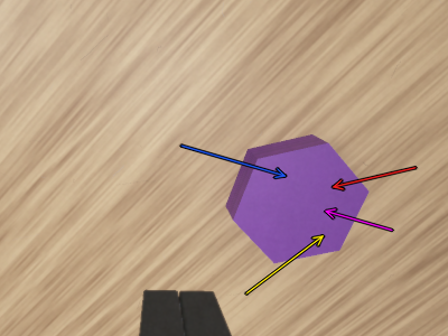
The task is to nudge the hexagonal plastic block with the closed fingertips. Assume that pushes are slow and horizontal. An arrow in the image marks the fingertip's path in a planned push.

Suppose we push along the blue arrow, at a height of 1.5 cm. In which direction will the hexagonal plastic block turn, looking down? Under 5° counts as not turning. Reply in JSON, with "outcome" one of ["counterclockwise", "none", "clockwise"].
{"outcome": "clockwise"}

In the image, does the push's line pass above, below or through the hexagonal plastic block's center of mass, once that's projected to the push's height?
Above it

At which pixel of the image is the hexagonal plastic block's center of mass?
(293, 199)

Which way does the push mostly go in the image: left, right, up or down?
right

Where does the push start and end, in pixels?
From (181, 145) to (284, 175)
